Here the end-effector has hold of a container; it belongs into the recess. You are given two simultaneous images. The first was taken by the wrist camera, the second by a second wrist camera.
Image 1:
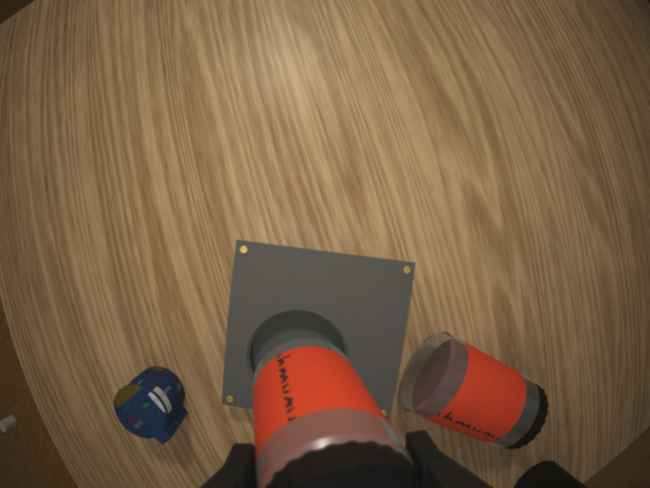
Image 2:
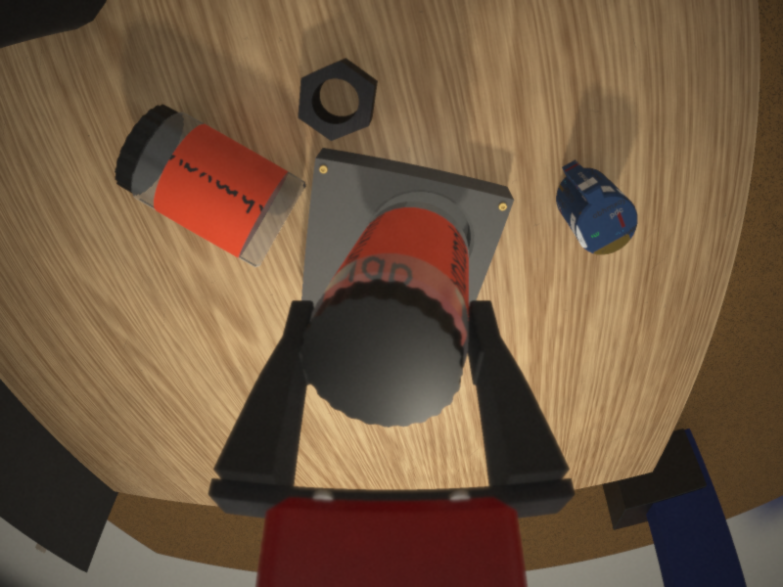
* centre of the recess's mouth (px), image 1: (297, 360)
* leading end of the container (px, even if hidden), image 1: (303, 383)
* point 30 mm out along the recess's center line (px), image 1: (297, 376)
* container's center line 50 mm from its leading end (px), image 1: (319, 435)
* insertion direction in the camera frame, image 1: [-0.08, 0.02, 1.00]
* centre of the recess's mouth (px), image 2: (419, 240)
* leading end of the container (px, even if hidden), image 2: (414, 251)
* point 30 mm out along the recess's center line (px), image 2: (420, 268)
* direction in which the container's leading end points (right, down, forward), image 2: [0.17, -0.47, 0.87]
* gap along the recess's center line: 24 mm
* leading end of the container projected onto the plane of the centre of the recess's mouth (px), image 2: (415, 230)
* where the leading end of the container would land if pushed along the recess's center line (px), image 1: (302, 369)
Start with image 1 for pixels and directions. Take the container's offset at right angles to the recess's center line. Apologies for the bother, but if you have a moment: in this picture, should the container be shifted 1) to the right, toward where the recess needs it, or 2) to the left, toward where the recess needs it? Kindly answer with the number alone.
2
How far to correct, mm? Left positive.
3 mm
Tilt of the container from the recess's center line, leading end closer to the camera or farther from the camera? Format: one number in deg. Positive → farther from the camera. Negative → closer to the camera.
-8
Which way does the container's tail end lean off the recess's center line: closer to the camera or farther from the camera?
farther
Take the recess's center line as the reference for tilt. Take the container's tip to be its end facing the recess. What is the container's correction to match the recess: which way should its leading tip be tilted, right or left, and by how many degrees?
Right, 7 degrees
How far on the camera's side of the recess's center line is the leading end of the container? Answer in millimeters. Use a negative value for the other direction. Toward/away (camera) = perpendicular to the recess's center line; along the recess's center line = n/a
-6
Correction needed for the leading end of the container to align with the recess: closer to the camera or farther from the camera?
closer
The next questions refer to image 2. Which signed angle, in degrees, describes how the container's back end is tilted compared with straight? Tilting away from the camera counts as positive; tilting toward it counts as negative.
-8°
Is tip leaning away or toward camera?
away
